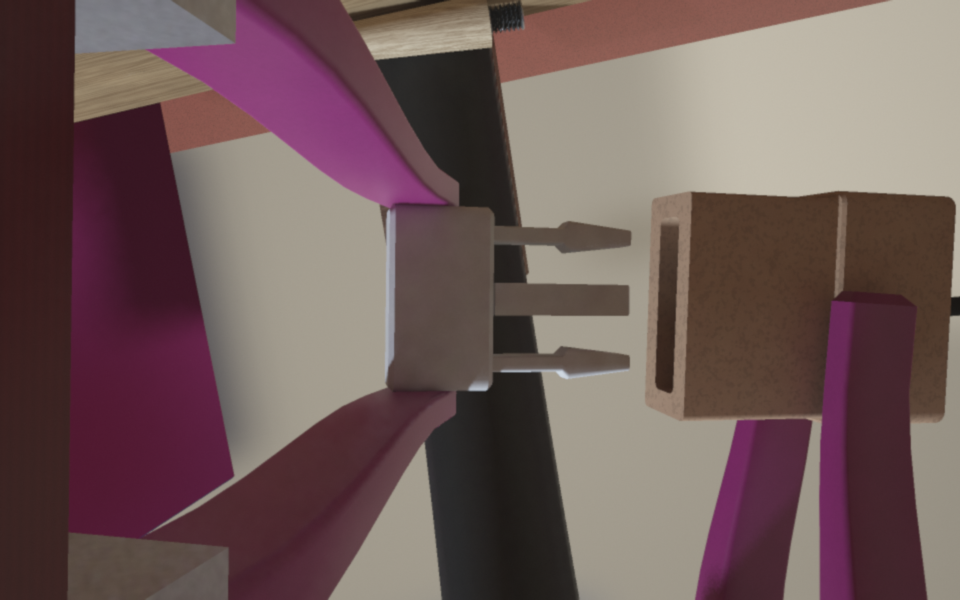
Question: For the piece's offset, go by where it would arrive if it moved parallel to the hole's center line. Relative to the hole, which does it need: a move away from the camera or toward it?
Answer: toward
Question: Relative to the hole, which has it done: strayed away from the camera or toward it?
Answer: away
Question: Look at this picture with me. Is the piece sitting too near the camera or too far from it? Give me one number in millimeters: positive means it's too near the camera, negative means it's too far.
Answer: -14.4 mm
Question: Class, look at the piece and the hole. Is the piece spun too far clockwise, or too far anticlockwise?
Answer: anticlockwise
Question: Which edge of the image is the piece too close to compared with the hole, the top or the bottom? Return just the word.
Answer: top
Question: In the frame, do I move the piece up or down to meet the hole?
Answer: down
